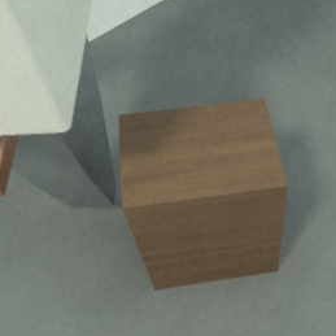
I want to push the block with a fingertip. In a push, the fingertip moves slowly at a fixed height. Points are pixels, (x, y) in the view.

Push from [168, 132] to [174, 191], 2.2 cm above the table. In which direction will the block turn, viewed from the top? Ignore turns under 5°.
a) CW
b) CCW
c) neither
b
